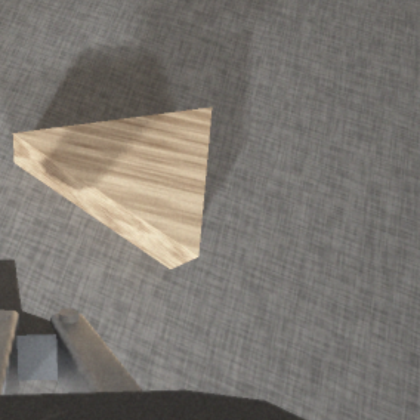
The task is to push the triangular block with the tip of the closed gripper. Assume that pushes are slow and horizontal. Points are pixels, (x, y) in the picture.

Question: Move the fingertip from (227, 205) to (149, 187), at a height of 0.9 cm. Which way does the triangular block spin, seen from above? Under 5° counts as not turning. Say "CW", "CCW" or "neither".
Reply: neither
